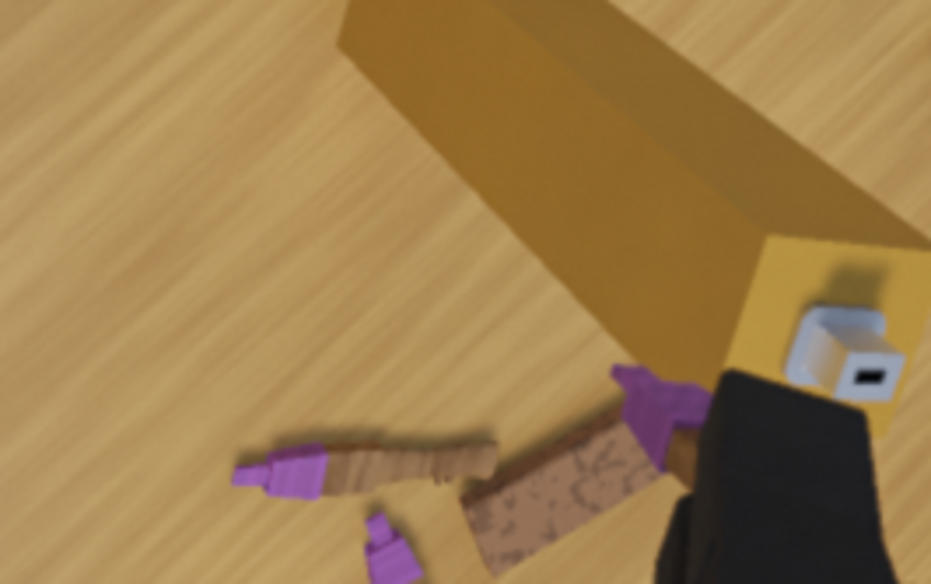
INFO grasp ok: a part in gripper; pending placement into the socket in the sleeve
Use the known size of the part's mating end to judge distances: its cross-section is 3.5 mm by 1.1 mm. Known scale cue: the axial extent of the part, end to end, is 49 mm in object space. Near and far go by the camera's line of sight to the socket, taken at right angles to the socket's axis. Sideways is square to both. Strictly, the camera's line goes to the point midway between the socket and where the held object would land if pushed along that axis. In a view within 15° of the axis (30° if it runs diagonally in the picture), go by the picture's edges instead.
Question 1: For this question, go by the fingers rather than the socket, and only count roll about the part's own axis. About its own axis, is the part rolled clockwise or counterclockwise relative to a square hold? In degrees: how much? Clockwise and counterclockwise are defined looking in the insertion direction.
Unclear from this view: probably between 17° clockwise and 20° counterclockwise. A closer look or another angle would help.
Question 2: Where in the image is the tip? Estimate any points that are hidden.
(626, 370)
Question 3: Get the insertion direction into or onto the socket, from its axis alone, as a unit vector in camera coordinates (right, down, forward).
[-0.50, -0.31, 0.81]
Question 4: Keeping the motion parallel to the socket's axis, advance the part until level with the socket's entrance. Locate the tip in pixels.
(530, 267)
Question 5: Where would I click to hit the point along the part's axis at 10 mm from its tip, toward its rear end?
(681, 420)
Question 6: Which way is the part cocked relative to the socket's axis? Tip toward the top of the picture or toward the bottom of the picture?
Down
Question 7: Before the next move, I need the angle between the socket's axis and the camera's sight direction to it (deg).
46°
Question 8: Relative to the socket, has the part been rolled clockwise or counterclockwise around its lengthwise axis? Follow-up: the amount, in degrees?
Can't tell exactly from this view: probably between 33° clockwise and 3° counterclockwise. A closer look or another angle would help.
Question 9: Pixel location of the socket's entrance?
(870, 376)
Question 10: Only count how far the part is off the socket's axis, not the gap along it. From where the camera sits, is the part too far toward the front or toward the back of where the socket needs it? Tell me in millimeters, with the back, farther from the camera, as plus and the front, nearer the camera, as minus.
-44.7 mm
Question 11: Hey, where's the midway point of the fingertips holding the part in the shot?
(761, 490)
